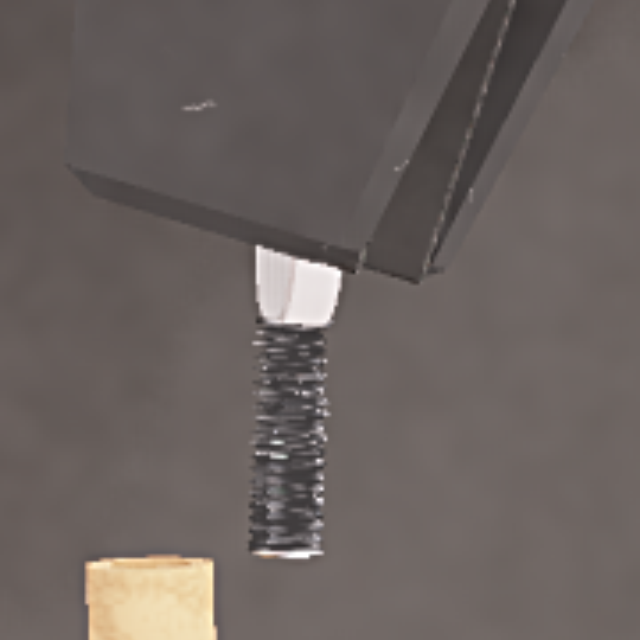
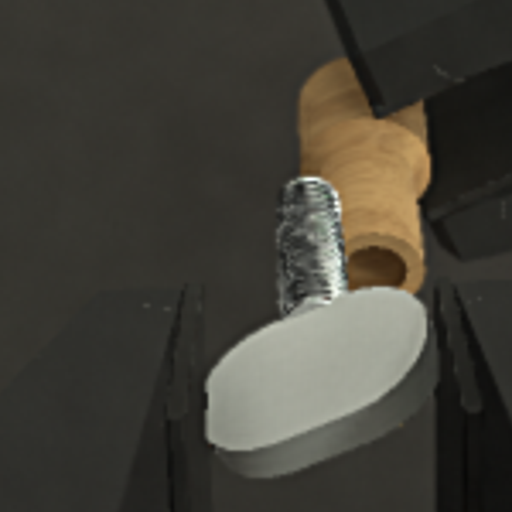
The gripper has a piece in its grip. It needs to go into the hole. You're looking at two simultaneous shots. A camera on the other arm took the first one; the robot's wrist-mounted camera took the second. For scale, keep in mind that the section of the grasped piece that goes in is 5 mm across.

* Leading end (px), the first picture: x=284, y=552
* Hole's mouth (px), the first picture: x=149, y=563
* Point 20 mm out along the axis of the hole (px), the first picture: x=142, y=245
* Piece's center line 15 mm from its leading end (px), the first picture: x=293, y=317
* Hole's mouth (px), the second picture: x=373, y=272
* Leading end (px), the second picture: x=307, y=202
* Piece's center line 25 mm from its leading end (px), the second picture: x=323, y=428
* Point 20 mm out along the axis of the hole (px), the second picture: x=388, y=463
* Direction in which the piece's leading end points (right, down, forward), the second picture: [0.00, -0.52, 0.85]
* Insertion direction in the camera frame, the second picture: [0.01, -0.58, 0.82]
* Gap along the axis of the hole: 0 mm
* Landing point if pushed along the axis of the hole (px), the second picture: x=307, y=199
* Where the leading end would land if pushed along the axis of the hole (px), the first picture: x=285, y=557
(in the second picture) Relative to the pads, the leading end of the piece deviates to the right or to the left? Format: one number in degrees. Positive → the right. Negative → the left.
-1
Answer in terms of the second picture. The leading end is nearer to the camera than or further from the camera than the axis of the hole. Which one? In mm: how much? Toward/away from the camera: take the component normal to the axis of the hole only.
Nearer, 8 mm
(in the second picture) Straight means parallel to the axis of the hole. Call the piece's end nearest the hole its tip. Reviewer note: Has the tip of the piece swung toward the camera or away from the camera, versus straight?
The tip has swung 3° away from the camera.
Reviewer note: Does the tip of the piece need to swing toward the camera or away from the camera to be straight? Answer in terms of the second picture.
The tip needs to swing 3° toward the camera.
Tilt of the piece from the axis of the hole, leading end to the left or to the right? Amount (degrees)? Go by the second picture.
Left, 1°
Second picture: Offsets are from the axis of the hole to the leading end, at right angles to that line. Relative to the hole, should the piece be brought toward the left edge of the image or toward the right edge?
It should be brought toward the right edge.
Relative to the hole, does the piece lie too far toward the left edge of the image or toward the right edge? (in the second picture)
It lies too far toward the left edge.
